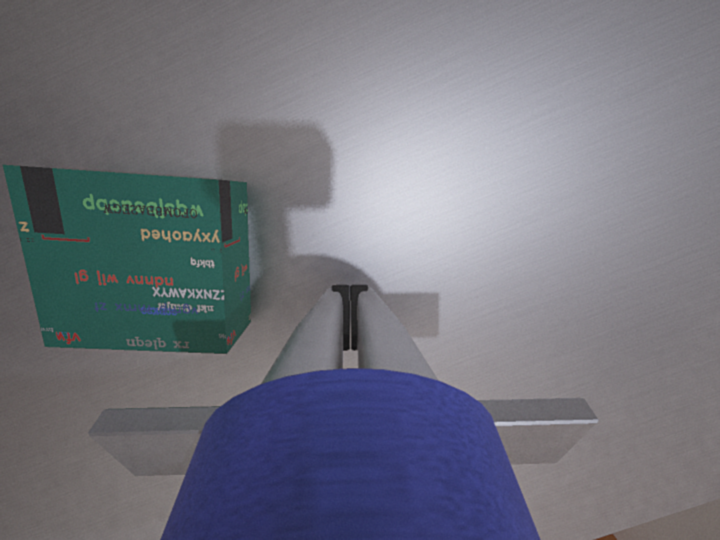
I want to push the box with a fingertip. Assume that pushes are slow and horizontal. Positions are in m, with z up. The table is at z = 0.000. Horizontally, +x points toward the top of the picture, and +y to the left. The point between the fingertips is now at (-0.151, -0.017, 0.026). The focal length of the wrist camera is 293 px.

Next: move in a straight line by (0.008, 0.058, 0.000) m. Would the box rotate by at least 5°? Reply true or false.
false
